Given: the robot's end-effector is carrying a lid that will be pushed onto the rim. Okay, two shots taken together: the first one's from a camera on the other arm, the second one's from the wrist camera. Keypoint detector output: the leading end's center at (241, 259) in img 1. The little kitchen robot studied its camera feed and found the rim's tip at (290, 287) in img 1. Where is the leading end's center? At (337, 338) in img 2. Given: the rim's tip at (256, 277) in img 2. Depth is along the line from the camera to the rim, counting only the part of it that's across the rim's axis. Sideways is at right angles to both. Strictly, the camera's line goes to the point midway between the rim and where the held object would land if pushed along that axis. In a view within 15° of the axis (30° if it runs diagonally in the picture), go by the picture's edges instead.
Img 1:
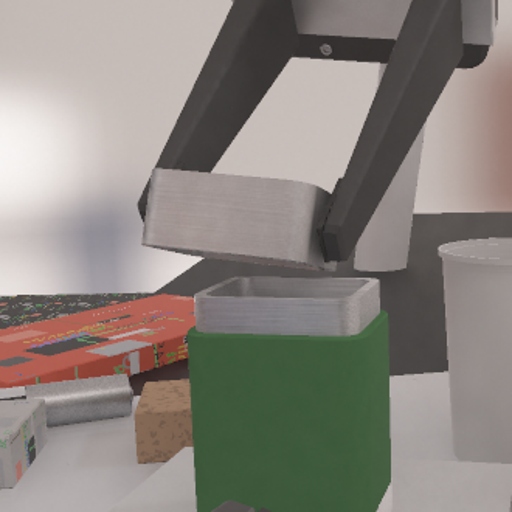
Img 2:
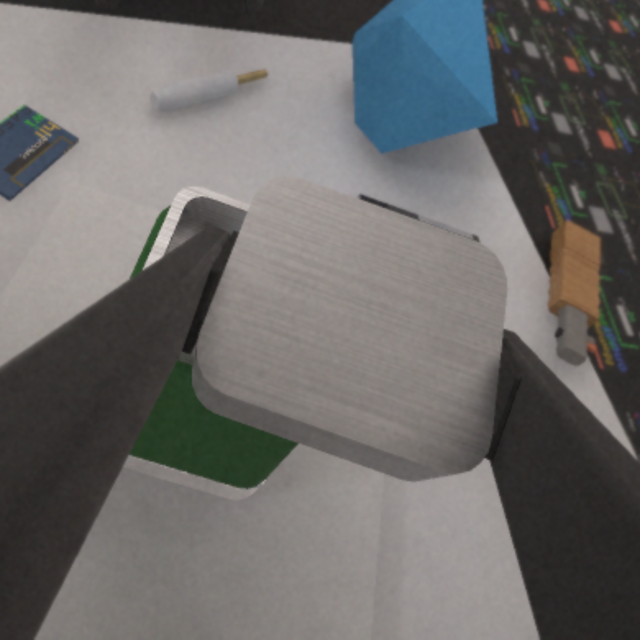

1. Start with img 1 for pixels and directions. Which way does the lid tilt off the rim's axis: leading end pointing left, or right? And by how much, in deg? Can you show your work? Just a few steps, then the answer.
Leading end at (241, 259)
20 mm back along its center line: (251, 188)
If it were straight, that would be at (238, 187)
The difference has a component of 12.3 px right
At about 3.63 px/mm, that's 12.3 / 3.63 = 3.4 mm
Its back end leans asin(3.4 / 20) = 10° that way, so its leading end points left
Final answer: Left, 10°

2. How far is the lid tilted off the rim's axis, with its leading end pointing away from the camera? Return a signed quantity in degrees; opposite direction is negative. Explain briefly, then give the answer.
If it were straight, the lid would be seen about 82° from end-on
It's seen about 93° from end-on
Its back end leans 93 - 82 = 11° farther from the camera, so its leading end points closer to the camera
Final answer: -11

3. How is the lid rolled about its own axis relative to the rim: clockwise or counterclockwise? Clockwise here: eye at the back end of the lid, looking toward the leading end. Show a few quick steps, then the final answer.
Across its leading end, its midline runs from (165, 250) to (321, 267)
Matched to the rim, that would run from (163, 250) to (323, 268)
So it's rolled about 3° clockwise
Final answer: Clockwise

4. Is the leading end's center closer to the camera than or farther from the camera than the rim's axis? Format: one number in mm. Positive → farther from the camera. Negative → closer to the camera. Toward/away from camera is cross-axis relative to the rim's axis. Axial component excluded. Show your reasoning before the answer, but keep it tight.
Img 1: leading end at (241, 259), rim at (290, 287)
Img 2: leading end at (337, 338), rim at (256, 277)
Let g be the gap along the axis, d the offset away from img 1's camera, and s the offset to the right in img 1
s ≈ -12.8 mm
In img 1 it looks 8.4 mm out along the axis: 0.98 g + 0.17 d = 8.4
In img 2 it looks -2.3 mm out along the axis: 0.53 g - 0.72 d - 0.45 s = -2.3
Solving: g = 5.9 mm, d = 15.5 mm
Final answer: 15.5

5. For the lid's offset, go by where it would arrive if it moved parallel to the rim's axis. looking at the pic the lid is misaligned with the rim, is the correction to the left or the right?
to the right
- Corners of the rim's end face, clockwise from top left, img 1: (187, 297), (235, 275), (382, 278), (355, 300)
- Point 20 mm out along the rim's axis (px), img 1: (287, 212)
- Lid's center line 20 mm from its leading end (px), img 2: (363, 310)
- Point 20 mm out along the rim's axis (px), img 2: (286, 224)
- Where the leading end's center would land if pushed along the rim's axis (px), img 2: (327, 351)
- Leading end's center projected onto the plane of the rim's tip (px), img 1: (242, 279)
